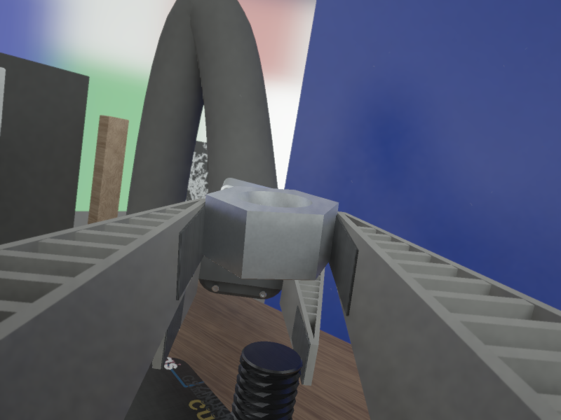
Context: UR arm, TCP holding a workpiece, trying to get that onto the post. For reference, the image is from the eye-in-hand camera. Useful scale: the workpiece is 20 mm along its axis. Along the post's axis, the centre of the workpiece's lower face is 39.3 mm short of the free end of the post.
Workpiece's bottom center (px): (268, 257)
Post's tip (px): (272, 355)
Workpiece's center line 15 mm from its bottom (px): (273, 214)
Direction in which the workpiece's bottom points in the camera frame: [-0.10, 0.97, 0.22]
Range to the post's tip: 16.0 cm
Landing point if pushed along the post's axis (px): (250, 364)
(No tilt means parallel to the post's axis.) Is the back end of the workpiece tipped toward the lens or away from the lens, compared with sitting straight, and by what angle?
Toward the lens, 5.6°
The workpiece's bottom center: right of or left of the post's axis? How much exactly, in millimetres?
7.2 mm left
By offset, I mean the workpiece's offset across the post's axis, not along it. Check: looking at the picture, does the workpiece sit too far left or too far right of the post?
Too far left
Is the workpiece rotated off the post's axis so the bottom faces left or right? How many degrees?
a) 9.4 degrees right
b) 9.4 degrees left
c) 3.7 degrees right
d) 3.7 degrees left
c
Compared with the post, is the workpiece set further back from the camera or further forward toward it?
Further forward
